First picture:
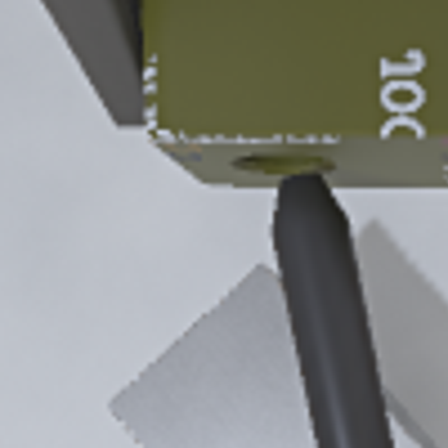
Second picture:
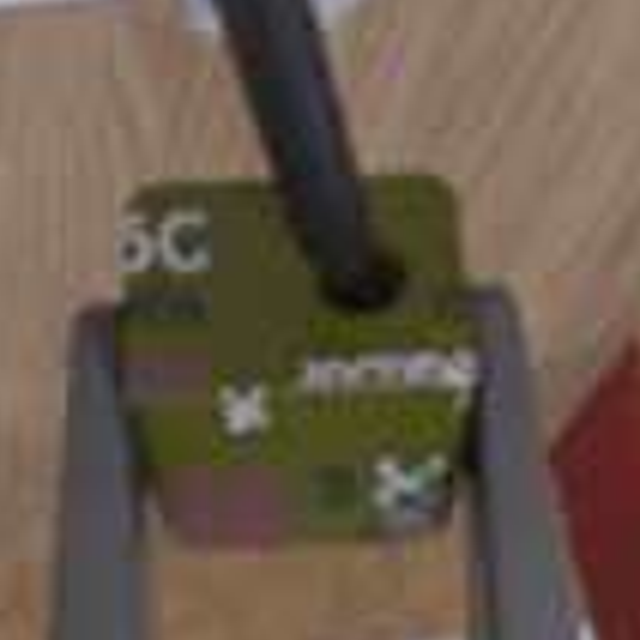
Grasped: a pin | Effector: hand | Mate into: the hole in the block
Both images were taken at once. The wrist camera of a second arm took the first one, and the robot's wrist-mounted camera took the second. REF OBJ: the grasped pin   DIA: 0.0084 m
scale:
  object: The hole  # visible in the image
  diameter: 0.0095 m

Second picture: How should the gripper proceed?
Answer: Swing the pin's back end 11° right and 3° to the near side, pivoting on its tip. Move the pin 1.5 mm right. Then slide it straight in.
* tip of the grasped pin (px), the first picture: [299, 176]
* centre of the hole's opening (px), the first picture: [285, 165]
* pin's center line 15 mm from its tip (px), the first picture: [329, 321]
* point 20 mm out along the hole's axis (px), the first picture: [289, 360]
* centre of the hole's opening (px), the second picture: [358, 273]
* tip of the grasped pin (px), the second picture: [345, 267]
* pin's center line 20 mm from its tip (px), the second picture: [304, 136]
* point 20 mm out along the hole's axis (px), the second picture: [360, 149]
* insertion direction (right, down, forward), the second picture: [-0.03, 0.47, 0.88]
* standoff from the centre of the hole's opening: 1.2 mm
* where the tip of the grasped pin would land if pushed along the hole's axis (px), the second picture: [345, 274]
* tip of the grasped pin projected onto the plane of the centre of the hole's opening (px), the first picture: [299, 165]
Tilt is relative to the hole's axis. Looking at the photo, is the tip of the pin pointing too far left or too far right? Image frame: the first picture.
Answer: It's pointing too far left.
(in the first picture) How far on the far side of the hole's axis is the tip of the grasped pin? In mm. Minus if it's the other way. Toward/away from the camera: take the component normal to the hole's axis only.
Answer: -0.2
